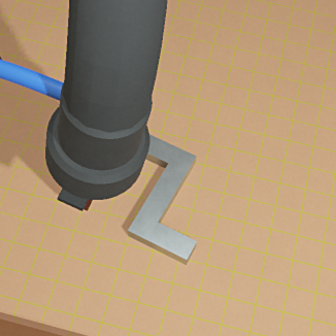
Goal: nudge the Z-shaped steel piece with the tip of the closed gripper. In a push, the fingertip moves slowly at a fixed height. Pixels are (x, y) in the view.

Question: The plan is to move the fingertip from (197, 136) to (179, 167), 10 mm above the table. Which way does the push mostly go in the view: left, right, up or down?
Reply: down

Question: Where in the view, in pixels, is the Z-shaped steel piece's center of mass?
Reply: (163, 195)

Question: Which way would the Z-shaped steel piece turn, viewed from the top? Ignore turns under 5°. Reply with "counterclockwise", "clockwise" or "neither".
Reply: neither
